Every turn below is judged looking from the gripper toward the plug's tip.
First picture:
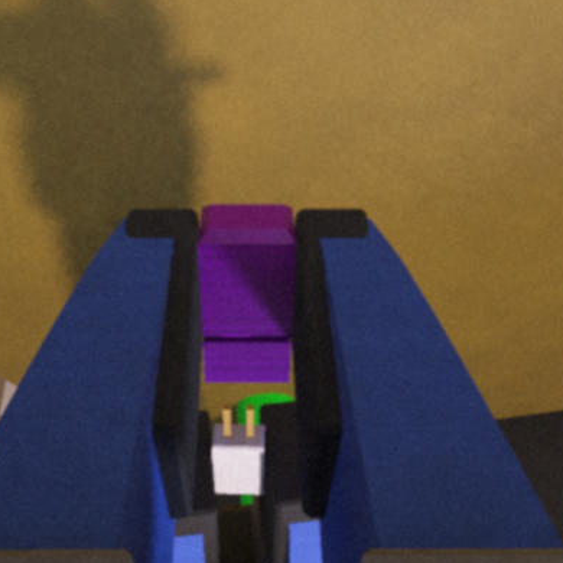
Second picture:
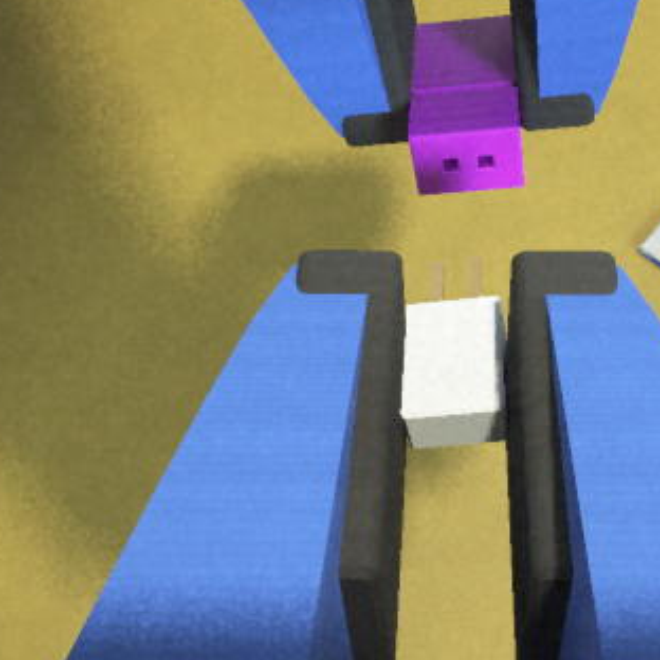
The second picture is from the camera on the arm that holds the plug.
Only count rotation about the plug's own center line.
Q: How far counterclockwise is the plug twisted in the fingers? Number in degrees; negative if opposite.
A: 8
